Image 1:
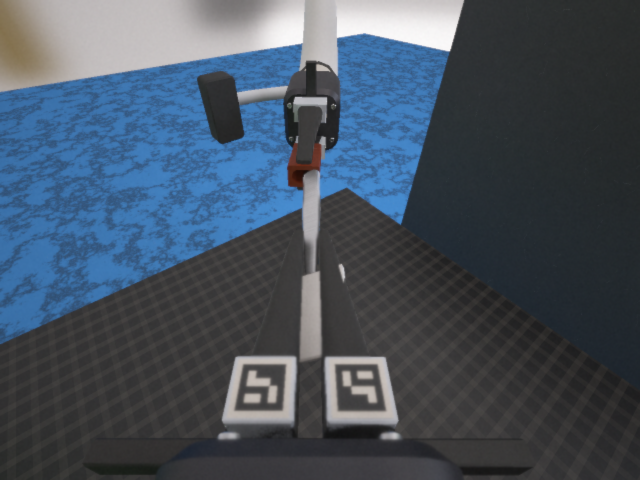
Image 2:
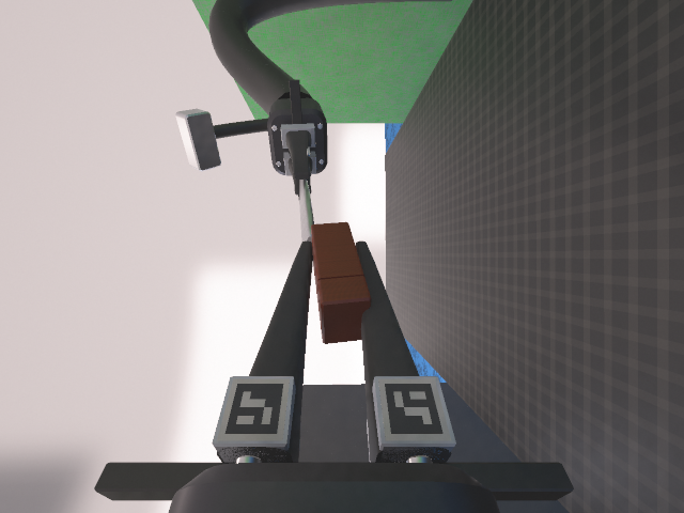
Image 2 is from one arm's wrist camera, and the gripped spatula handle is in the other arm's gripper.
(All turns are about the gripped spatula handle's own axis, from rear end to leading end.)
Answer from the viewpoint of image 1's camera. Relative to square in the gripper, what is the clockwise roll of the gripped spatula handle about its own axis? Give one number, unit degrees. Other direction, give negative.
-24

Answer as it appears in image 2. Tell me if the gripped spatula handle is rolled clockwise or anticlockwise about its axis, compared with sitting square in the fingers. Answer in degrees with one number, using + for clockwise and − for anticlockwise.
24

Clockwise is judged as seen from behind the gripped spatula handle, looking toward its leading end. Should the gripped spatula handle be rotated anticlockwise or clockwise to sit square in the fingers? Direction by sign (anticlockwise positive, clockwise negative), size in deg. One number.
-24

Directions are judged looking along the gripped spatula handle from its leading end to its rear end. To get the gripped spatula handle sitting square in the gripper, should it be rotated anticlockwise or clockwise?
anticlockwise
